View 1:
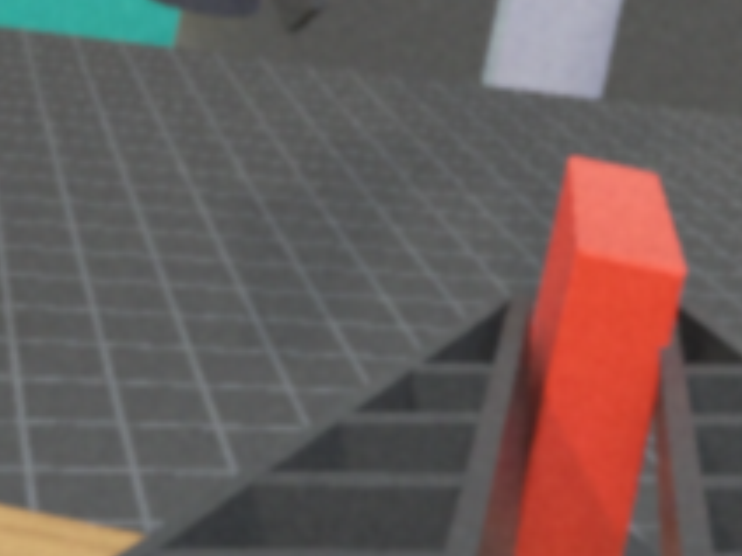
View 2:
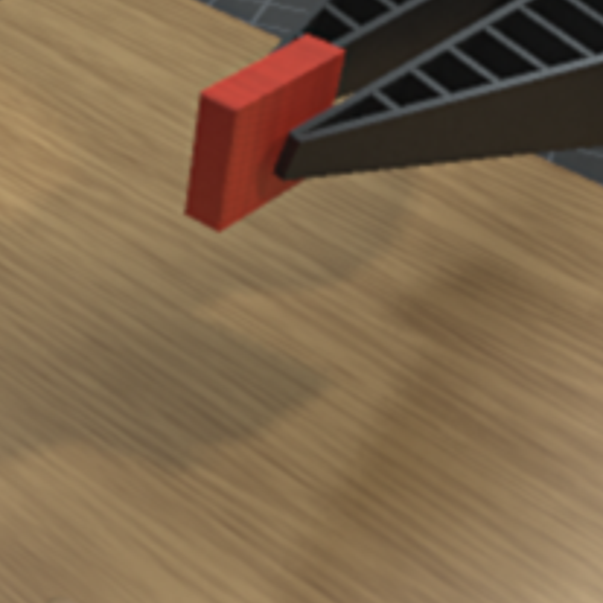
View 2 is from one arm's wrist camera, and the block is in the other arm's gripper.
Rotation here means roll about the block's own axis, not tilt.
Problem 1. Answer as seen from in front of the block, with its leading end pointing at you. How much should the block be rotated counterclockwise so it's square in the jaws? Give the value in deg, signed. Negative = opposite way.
-12.5
